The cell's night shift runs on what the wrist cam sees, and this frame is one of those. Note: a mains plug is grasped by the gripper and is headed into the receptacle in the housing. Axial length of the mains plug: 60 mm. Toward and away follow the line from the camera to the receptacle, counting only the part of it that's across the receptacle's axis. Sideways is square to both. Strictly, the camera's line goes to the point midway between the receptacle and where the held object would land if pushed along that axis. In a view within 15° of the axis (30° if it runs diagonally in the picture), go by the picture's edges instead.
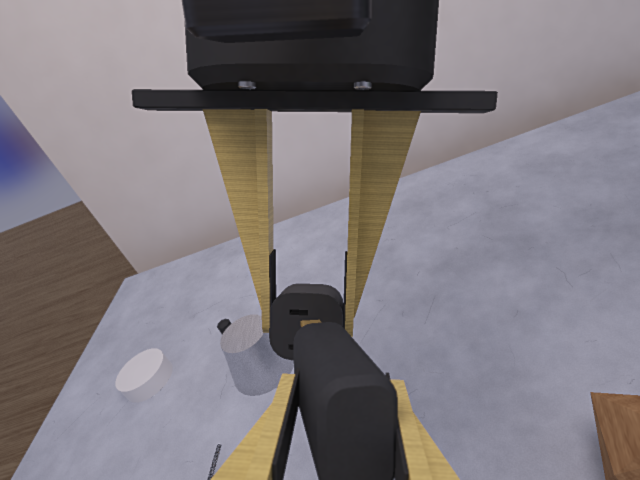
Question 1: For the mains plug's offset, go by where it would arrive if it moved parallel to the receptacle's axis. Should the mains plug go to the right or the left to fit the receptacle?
It should go to the left.

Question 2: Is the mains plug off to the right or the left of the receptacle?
It's off to the right.

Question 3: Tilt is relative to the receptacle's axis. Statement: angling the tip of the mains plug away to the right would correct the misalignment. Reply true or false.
true

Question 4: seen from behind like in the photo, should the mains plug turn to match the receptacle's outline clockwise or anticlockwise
clockwise

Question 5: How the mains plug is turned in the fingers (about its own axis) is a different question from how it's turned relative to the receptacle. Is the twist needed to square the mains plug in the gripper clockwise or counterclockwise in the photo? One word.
clockwise
